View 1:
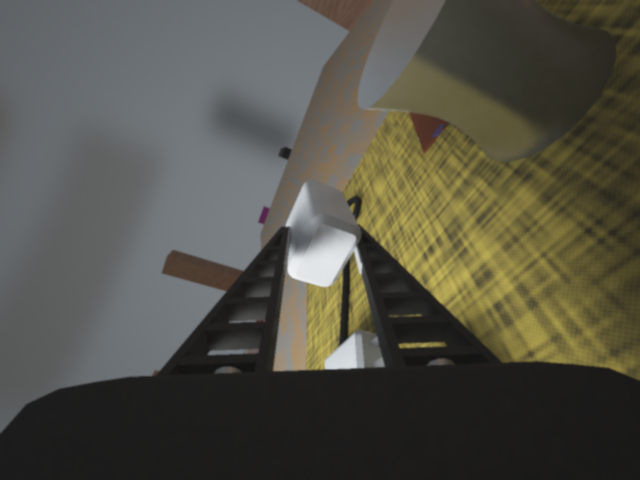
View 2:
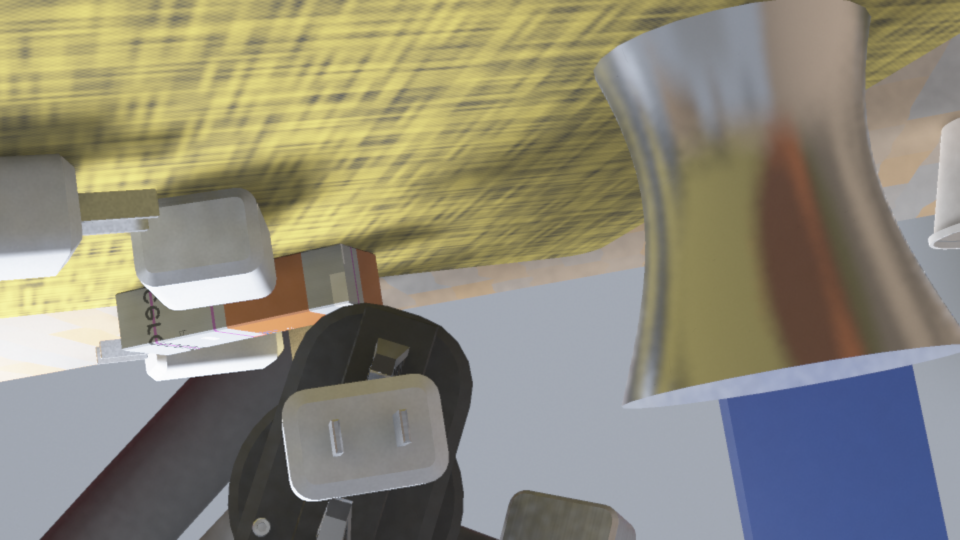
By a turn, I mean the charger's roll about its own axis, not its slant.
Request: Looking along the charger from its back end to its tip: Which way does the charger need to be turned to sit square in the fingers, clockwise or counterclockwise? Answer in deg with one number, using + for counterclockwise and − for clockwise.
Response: +26
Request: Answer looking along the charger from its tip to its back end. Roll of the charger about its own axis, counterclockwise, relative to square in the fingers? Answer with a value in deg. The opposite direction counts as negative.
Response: +26
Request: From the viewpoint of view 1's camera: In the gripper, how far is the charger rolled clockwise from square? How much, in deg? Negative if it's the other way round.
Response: +26
